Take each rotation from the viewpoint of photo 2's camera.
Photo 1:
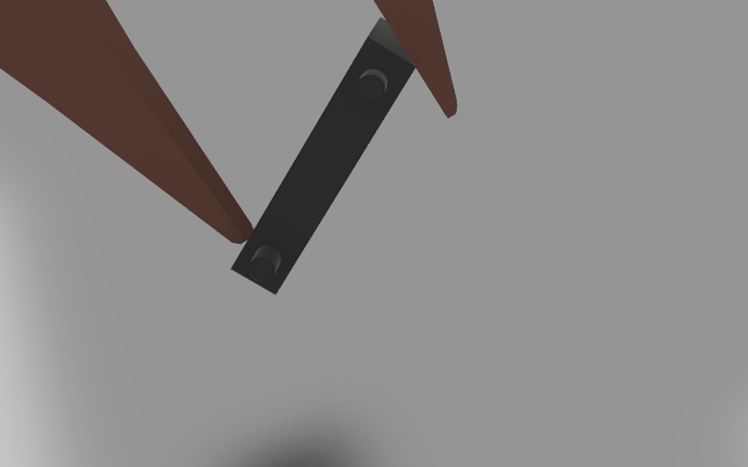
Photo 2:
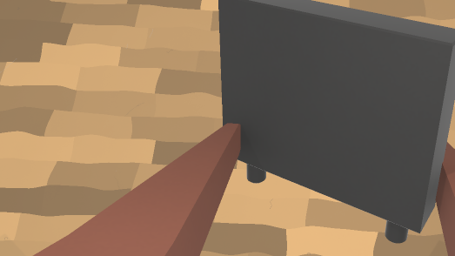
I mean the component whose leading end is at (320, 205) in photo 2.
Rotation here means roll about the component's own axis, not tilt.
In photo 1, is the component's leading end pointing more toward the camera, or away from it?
toward

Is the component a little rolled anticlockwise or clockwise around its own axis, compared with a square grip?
clockwise
